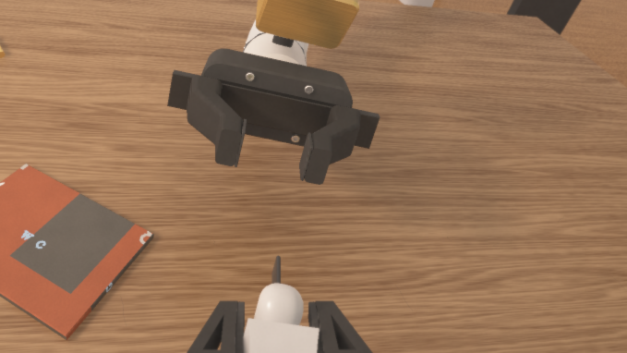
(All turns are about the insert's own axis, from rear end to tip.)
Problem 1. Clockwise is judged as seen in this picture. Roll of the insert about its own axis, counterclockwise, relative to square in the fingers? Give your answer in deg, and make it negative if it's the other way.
-10
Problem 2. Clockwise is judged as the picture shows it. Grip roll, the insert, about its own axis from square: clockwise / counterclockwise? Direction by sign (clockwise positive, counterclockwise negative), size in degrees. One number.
+10
